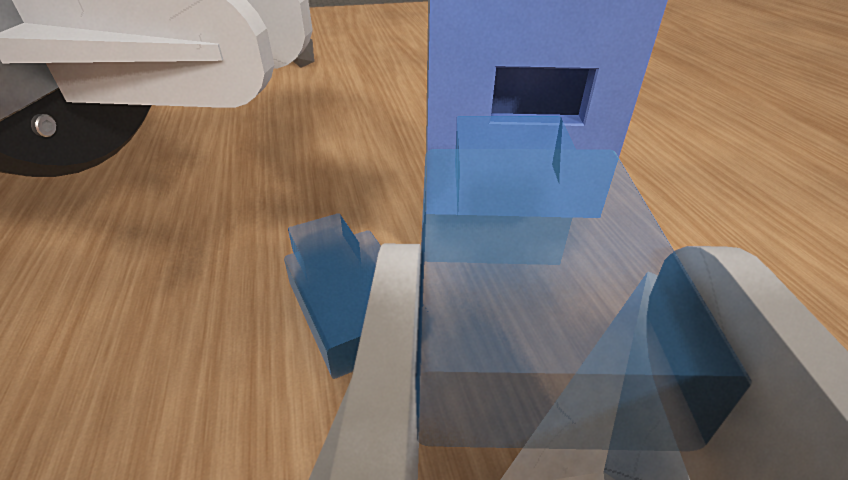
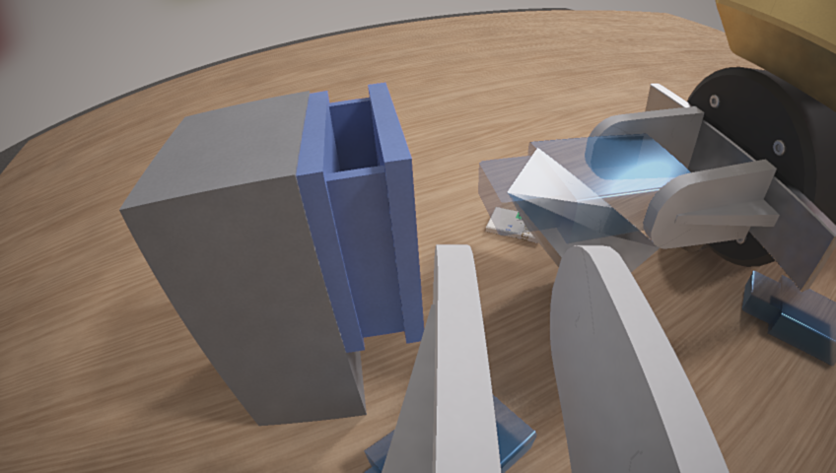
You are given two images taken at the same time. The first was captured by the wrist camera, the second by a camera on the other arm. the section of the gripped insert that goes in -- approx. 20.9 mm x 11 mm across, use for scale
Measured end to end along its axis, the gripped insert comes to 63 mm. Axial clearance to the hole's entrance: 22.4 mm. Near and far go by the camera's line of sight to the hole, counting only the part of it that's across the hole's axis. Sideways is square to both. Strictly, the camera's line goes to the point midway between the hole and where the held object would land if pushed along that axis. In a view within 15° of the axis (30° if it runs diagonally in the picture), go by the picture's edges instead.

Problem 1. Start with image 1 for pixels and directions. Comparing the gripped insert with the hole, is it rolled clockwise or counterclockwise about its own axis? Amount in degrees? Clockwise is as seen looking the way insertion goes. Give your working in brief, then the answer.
Across its tip, its midline runs from (458, 139) to (552, 139)
Matched to the hole, that would run from (458, 138) to (552, 140)
So it's rolled about 1° counterclockwise
Final answer: Counterclockwise, 1°
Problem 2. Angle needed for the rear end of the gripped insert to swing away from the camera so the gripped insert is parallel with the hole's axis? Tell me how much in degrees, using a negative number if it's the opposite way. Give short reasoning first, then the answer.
If it were straight, the gripped insert would be seen about 28° from end-on
It's seen about 28° from end-on
Its rear end leans 28 - 28 = 0°
Final answer: 0
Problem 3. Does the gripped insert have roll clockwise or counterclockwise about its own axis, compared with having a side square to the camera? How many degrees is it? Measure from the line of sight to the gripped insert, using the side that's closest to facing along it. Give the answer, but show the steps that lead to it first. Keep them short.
Across its tip, its midline runs from (458, 139) to (552, 139)
Square to the camera, that would run from (459, 151) to (552, 126)
So it's rolled about 17° clockwise
Final answer: Clockwise, 17°
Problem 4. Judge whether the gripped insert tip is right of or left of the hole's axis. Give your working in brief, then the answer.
Tip at (505, 139), hole at (541, 97)
Gap along the axis ≈ 22.4 mm
Pushed straight in, it lands at (495, 96)
Its miss has a component of 43.7 px left
Scale that way ≈ 4.22 px/mm
Offset = 43.7 / 4.22 = 10.4 mm
Final answer: Left
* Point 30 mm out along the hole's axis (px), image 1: (567, 157)
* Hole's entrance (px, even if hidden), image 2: (402, 185)
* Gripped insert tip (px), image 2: (488, 197)
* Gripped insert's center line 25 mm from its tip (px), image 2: (569, 186)
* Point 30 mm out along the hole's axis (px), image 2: (501, 172)
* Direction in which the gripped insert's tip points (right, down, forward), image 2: [-0.99, 0.15, -0.08]
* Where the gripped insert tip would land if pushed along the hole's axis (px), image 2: (407, 208)
